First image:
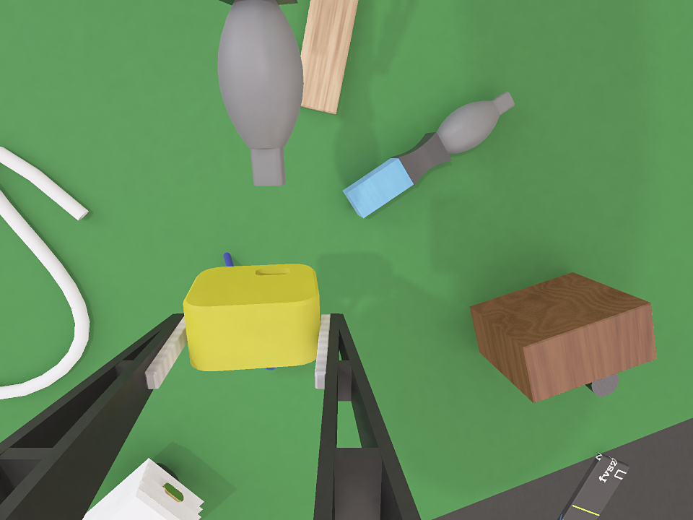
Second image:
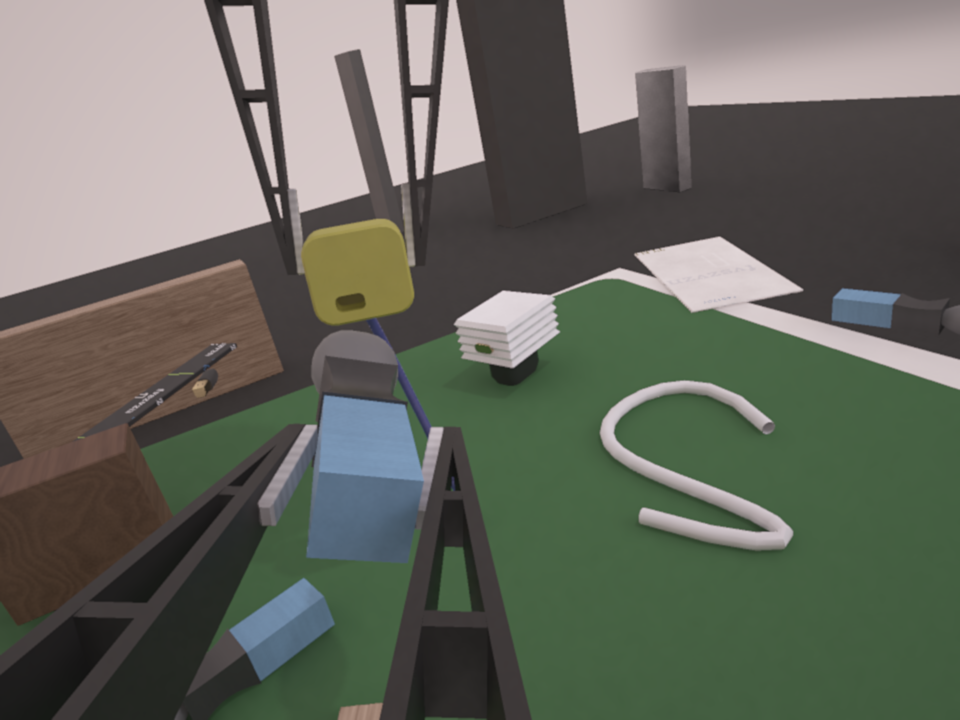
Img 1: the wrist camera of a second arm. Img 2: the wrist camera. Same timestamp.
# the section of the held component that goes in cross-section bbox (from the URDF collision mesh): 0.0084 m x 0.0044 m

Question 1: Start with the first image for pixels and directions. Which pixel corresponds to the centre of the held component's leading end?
(269, 184)
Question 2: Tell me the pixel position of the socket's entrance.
(272, 271)
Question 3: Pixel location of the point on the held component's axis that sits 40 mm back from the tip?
(256, 17)
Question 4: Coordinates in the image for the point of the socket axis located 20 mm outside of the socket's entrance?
(268, 198)
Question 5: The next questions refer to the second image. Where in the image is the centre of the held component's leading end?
(353, 339)
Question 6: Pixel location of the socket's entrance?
(350, 302)
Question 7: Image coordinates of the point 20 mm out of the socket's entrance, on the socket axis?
(349, 318)
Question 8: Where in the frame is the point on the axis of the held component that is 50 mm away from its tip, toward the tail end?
(357, 403)
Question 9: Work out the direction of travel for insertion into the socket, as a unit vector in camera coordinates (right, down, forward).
[-0.18, -0.31, 0.93]
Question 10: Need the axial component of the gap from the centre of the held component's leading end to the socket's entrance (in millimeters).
22.6 mm
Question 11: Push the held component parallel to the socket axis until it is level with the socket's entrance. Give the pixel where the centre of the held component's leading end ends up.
(353, 319)
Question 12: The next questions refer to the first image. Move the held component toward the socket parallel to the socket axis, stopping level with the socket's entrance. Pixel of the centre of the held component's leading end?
(274, 264)
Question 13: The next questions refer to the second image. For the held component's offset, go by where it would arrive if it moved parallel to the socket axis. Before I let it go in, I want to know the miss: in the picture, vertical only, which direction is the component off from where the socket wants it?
Down
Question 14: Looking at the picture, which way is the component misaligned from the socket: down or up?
Down
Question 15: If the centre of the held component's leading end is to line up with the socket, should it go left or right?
Left
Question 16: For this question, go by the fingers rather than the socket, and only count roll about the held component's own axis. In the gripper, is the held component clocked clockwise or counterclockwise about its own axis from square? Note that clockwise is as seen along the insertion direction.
Clockwise
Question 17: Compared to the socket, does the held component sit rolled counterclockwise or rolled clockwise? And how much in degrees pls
Clockwise, 21.0 deg
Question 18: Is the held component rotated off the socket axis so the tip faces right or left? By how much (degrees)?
Left, 1.3 deg
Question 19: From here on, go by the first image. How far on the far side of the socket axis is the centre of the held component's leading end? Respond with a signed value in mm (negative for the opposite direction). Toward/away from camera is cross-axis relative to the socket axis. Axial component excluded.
5.5
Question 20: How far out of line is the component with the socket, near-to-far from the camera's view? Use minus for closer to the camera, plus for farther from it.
+5.5 mm
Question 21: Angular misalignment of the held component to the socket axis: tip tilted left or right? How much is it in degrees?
Right, 1.3 deg
